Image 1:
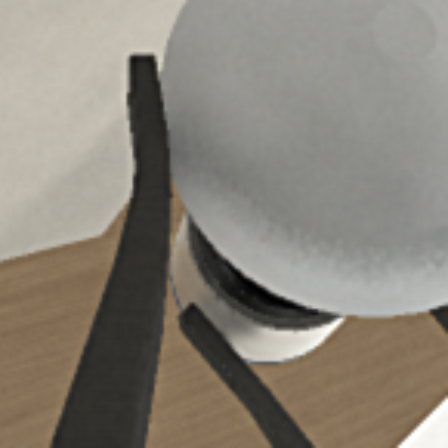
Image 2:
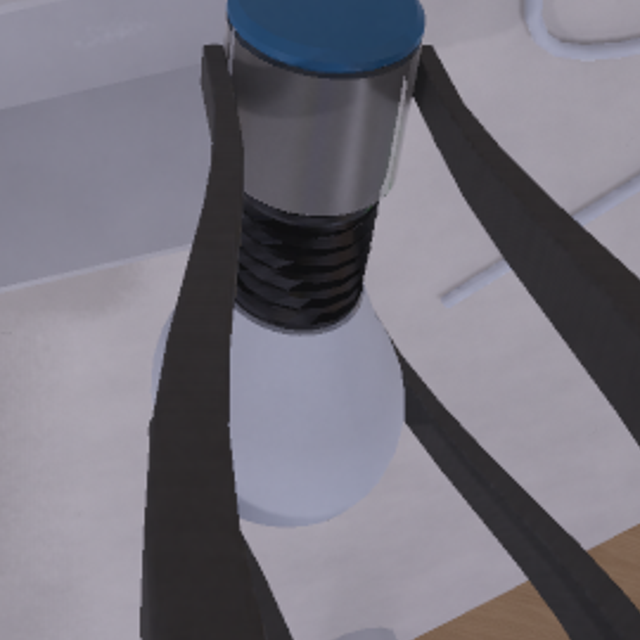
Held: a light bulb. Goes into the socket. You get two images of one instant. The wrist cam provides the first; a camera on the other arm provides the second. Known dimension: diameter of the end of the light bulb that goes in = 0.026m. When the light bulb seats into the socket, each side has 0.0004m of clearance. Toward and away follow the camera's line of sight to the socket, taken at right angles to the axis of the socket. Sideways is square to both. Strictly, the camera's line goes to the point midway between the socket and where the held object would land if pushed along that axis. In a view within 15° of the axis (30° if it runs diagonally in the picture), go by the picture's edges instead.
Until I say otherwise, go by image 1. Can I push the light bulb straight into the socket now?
Yes. It's lined up and straight, so push it straight in.
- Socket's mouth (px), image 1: [284, 229]
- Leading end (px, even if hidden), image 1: [288, 226]
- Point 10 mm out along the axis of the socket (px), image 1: [294, 212]
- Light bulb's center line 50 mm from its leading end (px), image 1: [351, 121]
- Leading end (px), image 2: [305, 168]
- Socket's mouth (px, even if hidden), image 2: [305, 153]
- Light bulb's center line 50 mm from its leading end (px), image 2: [277, 367]
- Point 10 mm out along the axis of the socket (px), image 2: [300, 198]
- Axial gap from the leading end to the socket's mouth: 0.0029 m
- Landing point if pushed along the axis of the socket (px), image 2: [306, 154]
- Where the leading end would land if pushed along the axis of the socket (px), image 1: [285, 231]
